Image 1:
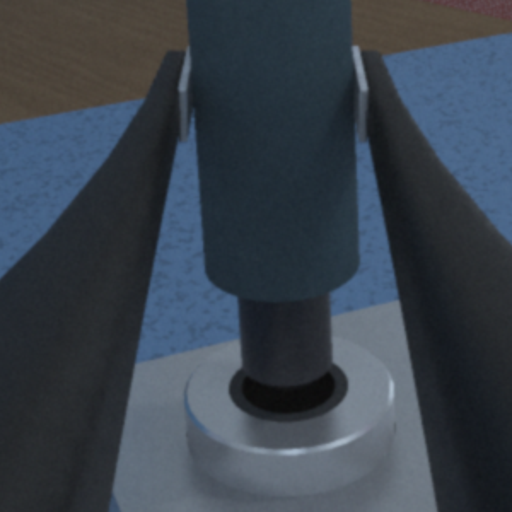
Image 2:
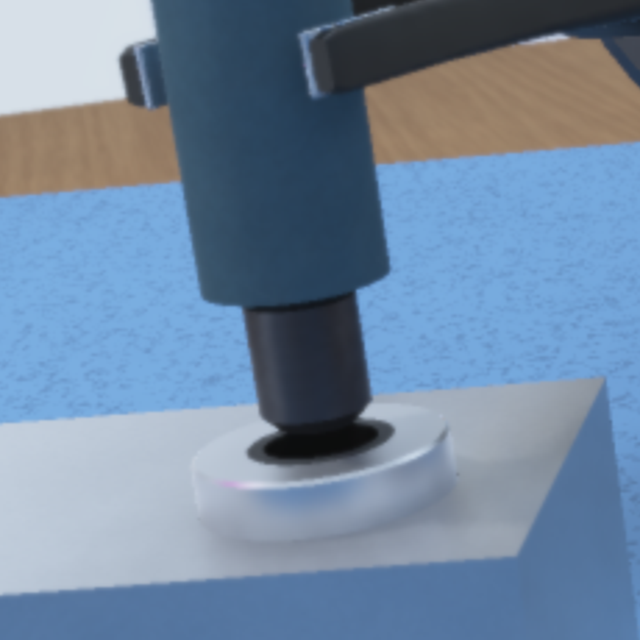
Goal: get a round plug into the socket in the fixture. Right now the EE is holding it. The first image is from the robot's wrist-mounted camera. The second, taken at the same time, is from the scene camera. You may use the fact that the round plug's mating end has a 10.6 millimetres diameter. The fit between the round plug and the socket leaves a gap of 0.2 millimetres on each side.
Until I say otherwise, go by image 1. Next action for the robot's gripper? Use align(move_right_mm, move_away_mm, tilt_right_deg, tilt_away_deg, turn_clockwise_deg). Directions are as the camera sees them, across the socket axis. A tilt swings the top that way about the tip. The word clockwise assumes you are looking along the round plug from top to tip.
align(0.0, 0.1, 0, 0, 0)
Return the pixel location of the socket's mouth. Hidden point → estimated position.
[288, 385]
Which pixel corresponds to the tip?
[287, 371]
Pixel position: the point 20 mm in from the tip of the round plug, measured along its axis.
[279, 213]
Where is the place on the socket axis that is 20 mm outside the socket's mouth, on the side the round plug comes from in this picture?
[280, 228]
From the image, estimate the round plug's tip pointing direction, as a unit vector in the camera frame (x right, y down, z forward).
[0.05, 0.97, 0.25]
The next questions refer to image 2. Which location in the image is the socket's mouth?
[321, 441]
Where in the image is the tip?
[318, 422]
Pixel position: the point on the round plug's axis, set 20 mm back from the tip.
[286, 219]
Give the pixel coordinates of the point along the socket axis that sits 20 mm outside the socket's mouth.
[288, 239]
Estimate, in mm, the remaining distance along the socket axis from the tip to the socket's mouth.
1.9 mm
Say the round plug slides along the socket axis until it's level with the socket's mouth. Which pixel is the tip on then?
[321, 441]
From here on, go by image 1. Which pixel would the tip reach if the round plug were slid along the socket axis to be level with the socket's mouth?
[288, 386]
